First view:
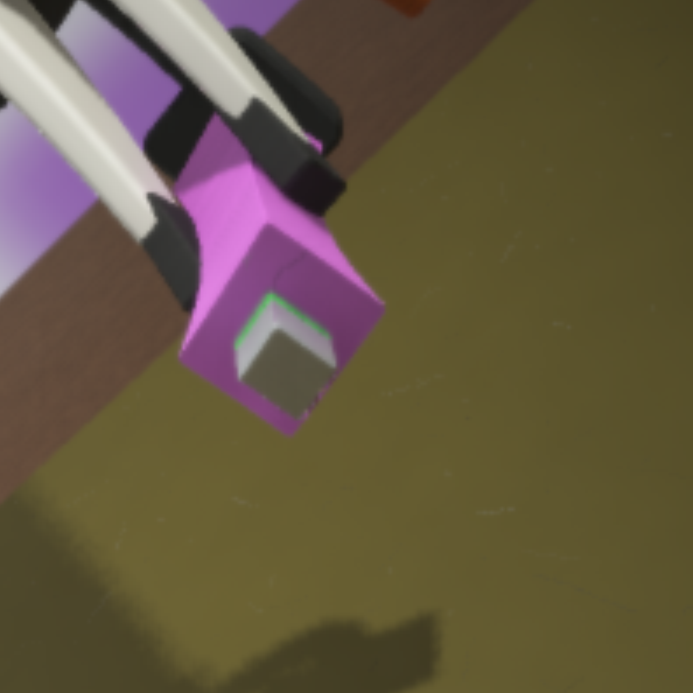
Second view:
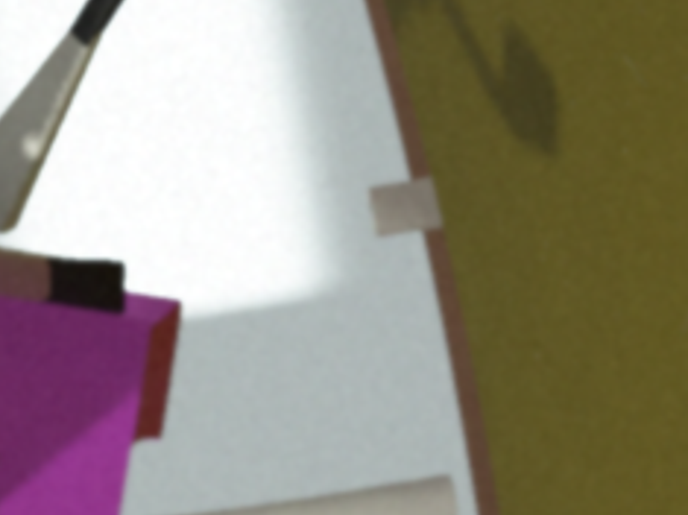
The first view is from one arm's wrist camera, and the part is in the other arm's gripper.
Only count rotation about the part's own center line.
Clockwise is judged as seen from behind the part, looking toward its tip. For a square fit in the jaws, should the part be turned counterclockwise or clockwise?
counterclockwise
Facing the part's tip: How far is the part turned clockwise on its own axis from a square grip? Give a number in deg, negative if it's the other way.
-7
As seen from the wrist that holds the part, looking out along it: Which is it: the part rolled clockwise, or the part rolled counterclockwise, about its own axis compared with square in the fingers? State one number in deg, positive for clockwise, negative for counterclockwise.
7
